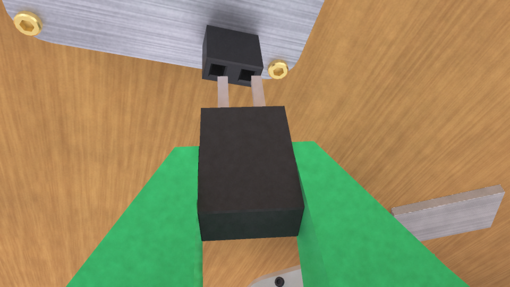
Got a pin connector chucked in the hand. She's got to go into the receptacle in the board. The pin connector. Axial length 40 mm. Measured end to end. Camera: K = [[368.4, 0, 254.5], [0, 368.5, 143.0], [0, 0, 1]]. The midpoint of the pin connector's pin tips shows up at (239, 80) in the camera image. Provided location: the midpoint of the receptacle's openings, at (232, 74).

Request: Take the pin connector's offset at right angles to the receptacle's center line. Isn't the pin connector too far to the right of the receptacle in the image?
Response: Yes
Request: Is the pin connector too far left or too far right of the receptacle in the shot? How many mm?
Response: Right, 2 mm
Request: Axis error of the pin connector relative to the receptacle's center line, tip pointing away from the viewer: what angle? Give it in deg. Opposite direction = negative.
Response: 2
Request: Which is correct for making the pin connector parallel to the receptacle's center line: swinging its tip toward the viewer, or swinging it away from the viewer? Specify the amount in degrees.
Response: Toward, 2°
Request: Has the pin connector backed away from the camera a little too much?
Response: No
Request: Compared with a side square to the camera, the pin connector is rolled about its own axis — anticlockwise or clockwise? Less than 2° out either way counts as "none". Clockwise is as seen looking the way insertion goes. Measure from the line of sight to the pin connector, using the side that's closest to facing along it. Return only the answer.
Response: Clockwise
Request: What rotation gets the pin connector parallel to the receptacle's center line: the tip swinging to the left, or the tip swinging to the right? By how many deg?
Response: 0°
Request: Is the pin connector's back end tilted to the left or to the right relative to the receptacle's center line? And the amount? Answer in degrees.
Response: 0°
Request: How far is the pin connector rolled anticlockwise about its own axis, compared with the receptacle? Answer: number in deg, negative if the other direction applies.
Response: 14
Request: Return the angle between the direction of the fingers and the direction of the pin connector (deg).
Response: 3°
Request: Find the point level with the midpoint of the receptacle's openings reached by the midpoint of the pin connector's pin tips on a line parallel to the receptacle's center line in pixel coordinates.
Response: (237, 59)
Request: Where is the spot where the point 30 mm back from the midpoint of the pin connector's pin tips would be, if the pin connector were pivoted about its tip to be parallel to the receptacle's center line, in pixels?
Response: (248, 181)
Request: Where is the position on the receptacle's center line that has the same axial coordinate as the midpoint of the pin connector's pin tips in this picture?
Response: (234, 95)
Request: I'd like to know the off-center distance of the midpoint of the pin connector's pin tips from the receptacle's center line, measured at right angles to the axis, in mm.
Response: 5 mm
